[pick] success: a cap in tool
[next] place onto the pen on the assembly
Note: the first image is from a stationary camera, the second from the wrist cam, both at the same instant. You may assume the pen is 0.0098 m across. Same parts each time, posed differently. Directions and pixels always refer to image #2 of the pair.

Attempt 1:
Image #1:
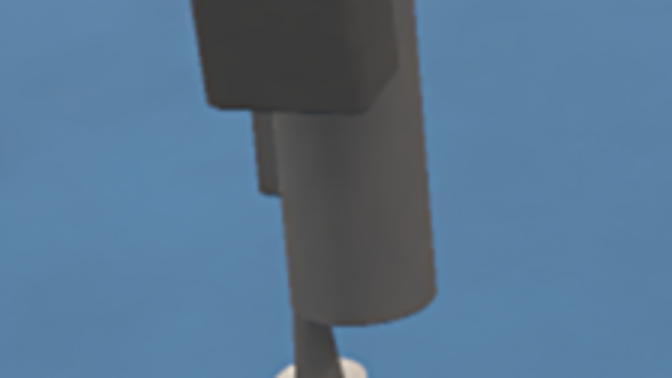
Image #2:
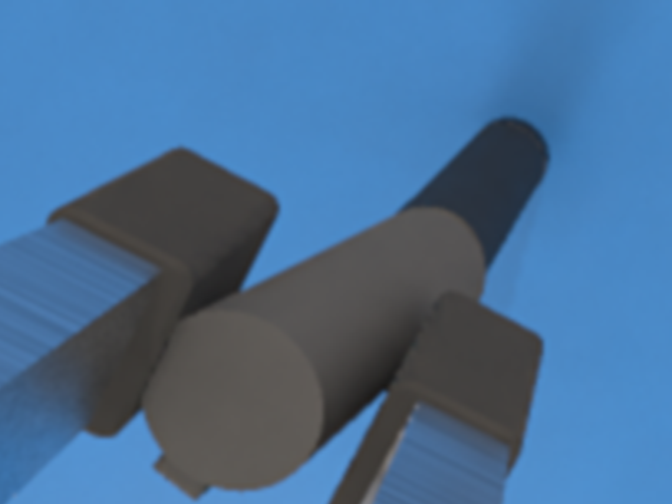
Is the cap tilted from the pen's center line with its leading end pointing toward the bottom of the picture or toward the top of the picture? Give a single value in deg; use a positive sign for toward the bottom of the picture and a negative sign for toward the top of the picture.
3
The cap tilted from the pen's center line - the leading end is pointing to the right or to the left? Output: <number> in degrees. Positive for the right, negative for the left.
5
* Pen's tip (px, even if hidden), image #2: (390, 310)
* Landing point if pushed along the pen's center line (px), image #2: (425, 269)
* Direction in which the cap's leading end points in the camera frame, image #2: [0.10, -0.23, 0.97]

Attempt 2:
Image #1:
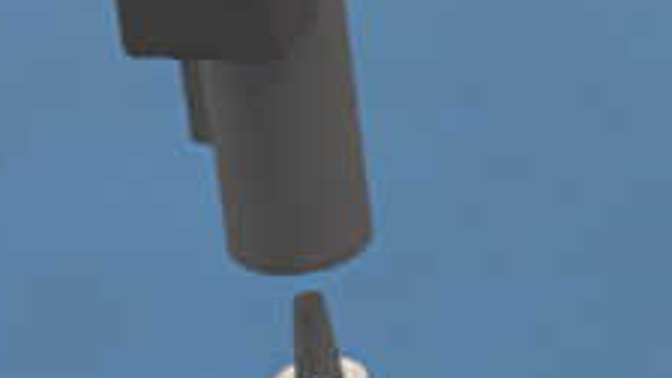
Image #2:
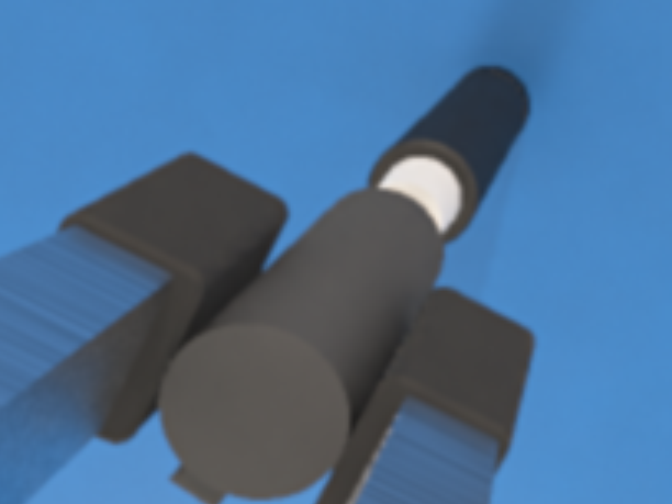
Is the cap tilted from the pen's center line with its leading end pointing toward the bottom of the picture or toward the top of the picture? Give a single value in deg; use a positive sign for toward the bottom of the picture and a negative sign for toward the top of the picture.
0
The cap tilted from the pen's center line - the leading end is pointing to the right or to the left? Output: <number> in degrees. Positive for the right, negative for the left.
0
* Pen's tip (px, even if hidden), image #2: (390, 236)
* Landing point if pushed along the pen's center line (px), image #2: (390, 236)
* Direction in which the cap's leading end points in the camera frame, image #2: [-0.03, -0.30, 0.95]

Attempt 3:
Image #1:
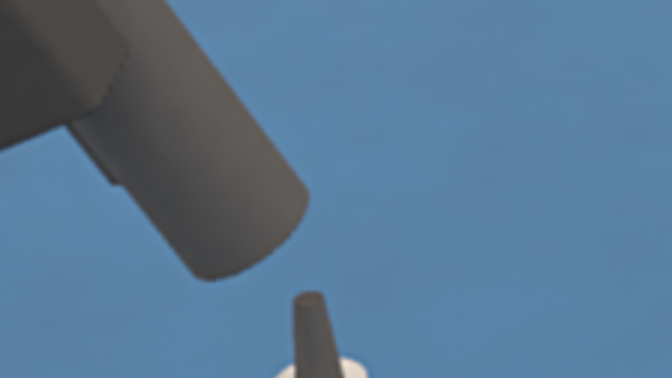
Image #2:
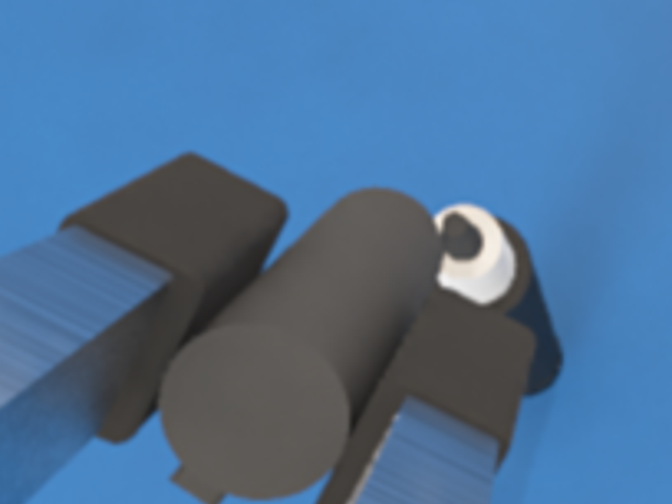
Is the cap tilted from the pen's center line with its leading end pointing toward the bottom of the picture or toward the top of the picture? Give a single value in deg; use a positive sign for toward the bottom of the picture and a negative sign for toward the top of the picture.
-27
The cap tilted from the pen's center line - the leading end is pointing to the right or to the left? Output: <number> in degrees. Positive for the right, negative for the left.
1
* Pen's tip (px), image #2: (454, 224)
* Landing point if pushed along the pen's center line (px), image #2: (387, 257)
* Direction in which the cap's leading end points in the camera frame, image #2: [-0.03, -0.30, 0.95]
